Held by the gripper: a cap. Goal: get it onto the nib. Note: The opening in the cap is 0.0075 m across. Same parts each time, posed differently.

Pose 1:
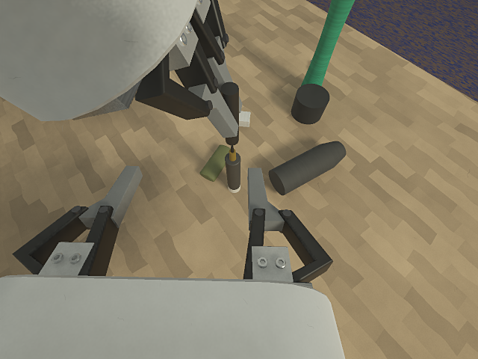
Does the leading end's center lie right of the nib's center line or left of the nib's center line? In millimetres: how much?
0 mm
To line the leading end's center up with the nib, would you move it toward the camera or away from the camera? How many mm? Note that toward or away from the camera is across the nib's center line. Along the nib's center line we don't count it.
0 mm

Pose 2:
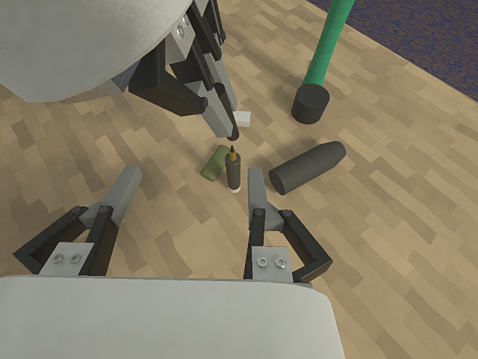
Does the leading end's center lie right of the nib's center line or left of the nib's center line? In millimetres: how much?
right, 1 mm
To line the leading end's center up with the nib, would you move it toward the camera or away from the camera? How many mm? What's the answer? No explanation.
toward, 3 mm
